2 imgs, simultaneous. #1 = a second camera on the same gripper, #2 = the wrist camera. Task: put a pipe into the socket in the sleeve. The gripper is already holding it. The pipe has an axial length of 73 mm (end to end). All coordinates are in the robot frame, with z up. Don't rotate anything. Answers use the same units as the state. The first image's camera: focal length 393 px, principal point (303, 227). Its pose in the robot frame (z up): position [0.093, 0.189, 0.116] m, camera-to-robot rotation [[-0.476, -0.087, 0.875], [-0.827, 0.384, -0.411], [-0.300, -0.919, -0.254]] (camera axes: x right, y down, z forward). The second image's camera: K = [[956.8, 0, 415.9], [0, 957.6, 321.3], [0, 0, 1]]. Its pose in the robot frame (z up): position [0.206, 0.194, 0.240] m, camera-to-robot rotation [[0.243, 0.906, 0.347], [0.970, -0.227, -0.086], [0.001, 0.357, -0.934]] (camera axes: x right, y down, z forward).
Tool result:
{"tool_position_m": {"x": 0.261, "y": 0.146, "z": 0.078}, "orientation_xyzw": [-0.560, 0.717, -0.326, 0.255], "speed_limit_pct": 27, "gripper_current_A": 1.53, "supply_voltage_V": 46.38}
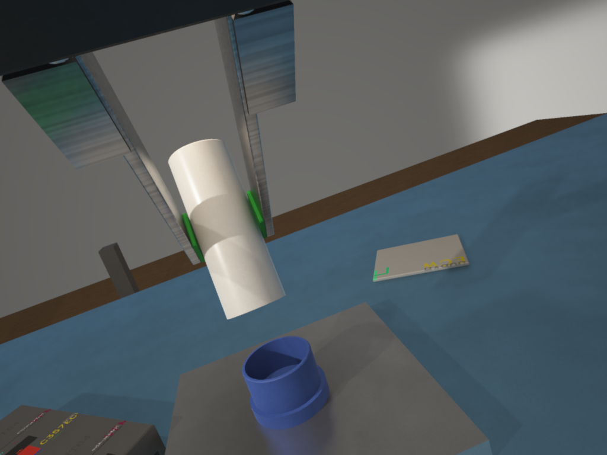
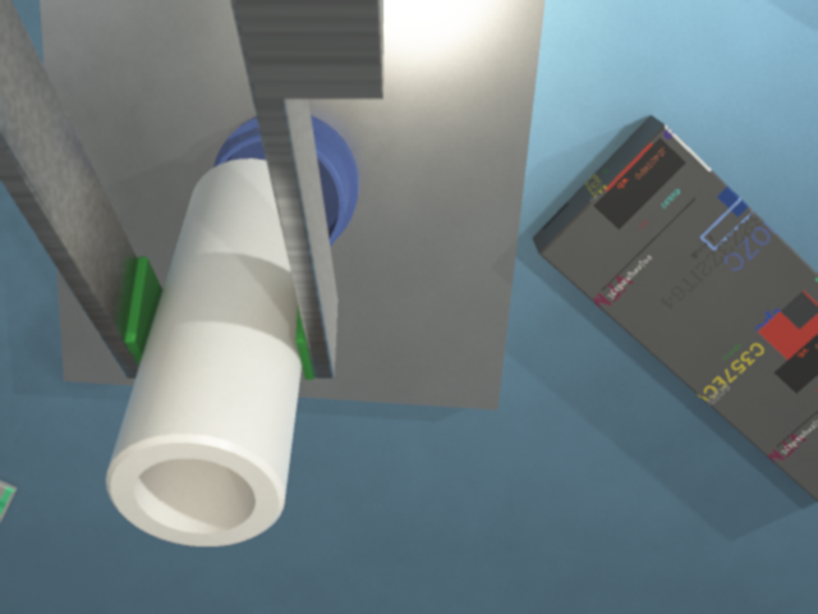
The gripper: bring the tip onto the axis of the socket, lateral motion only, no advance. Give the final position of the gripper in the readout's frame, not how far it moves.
{"x": 0.266, "y": 0.145, "z": 0.078}
